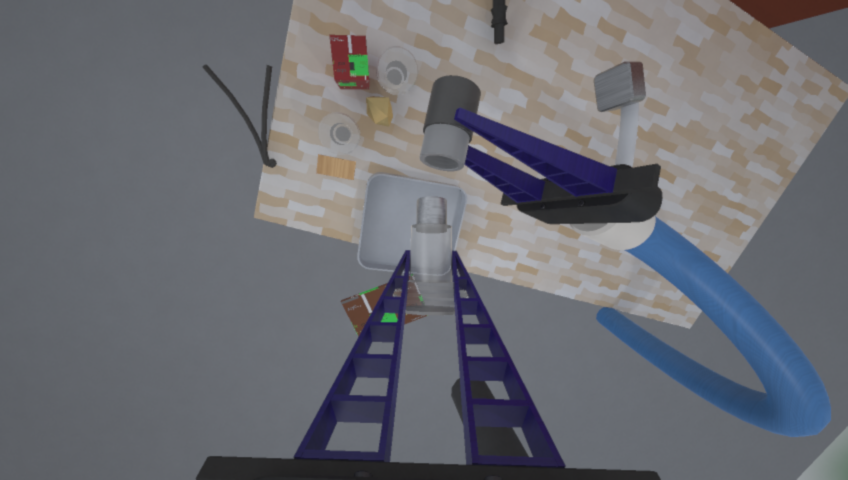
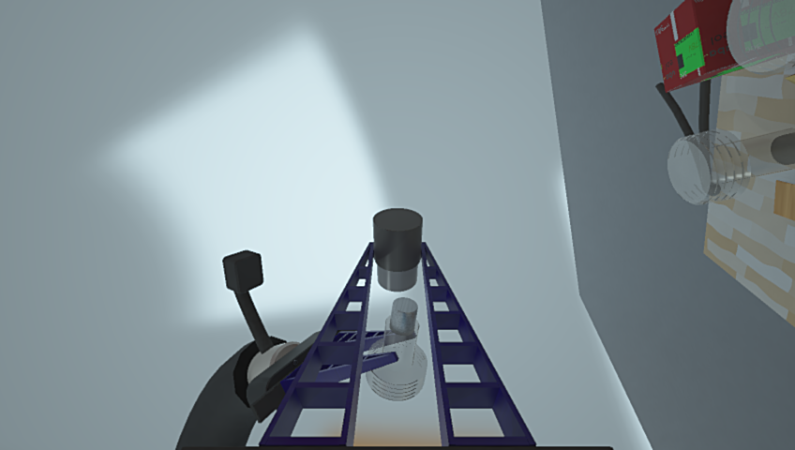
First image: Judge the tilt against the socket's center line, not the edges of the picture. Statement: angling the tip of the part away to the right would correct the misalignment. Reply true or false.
true
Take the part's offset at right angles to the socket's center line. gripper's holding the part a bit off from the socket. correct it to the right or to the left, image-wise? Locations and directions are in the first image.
to the right
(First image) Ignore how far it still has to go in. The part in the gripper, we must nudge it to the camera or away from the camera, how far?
To the camera, 6 mm.
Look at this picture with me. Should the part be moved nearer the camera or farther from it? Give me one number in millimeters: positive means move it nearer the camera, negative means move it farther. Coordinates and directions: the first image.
+6 mm
